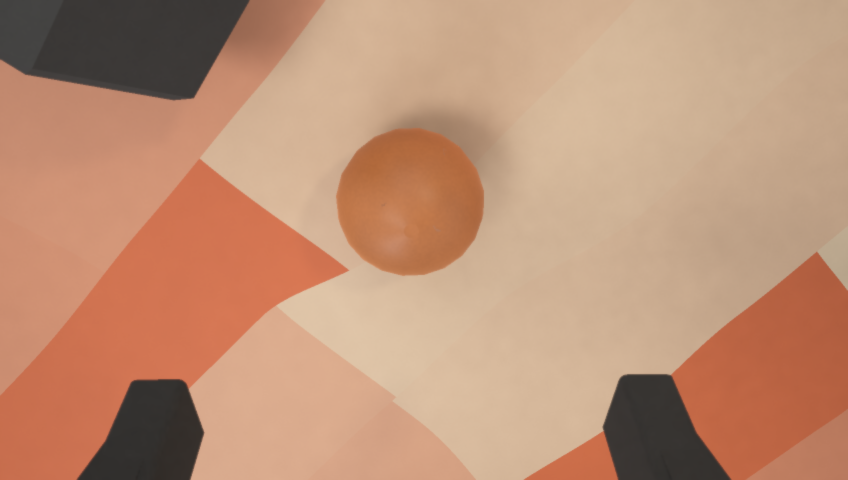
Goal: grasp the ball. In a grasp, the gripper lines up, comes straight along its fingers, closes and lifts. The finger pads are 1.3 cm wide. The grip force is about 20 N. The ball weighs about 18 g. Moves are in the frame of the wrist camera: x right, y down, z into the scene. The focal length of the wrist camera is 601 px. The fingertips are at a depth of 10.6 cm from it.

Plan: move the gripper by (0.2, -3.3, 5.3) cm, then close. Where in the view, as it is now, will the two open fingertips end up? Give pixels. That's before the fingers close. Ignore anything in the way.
(279, 223) and (555, 223)

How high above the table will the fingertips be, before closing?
2.2 cm

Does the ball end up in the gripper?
Yes

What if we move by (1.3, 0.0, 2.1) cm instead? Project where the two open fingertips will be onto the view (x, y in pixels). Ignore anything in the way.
(297, 377) and (641, 373)
